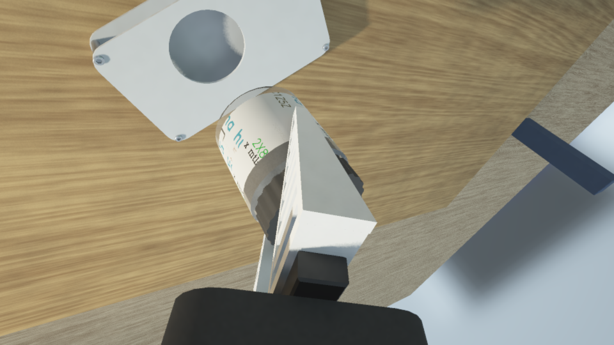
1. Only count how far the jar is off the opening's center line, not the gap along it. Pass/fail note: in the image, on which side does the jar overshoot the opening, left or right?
Right

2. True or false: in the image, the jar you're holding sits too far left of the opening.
False

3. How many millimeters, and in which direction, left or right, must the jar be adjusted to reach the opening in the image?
1 mm, left
